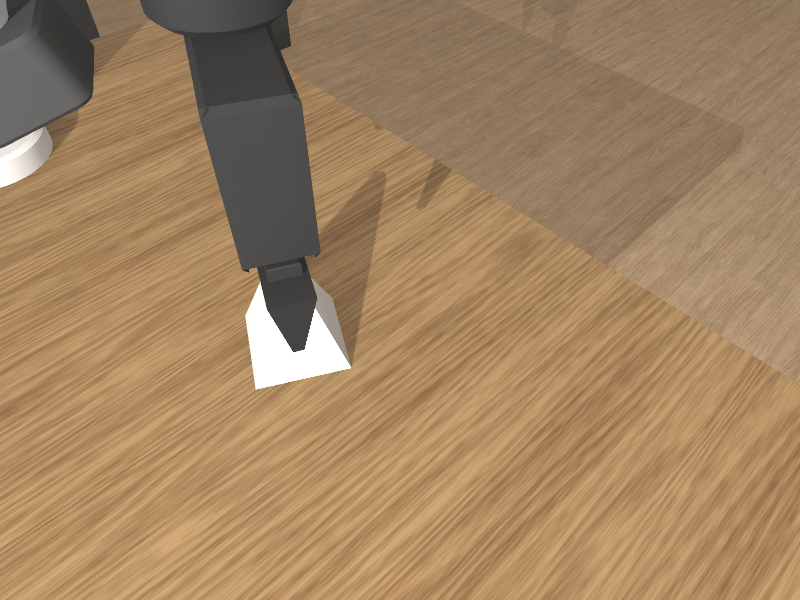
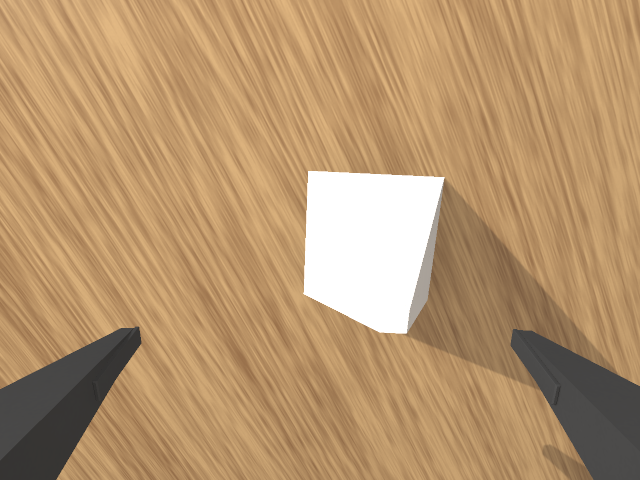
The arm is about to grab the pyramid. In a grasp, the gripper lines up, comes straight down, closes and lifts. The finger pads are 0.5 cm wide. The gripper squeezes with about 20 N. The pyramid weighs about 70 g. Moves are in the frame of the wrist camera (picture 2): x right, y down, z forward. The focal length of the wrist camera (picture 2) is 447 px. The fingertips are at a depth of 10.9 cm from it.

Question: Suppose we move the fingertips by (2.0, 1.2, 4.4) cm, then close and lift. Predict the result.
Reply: The fingers miss it, and close on air.

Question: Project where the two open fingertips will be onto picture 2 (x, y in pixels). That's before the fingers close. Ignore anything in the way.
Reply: (251, 342) and (515, 343)

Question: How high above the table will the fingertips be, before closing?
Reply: 4.4 cm

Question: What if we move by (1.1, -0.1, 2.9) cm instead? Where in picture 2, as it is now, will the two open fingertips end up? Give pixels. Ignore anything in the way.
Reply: (215, 312) and (507, 314)

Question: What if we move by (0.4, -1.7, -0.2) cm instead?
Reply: (152, 264) and (530, 266)

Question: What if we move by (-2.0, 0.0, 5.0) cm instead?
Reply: (141, 304) and (394, 306)

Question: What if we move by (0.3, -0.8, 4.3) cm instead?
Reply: (200, 285) and (466, 287)

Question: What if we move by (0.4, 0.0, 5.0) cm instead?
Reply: (209, 304) and (462, 306)

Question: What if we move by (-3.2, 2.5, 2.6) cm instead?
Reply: (70, 399) and (367, 401)

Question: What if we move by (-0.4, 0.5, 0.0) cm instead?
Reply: (123, 354) and (493, 356)
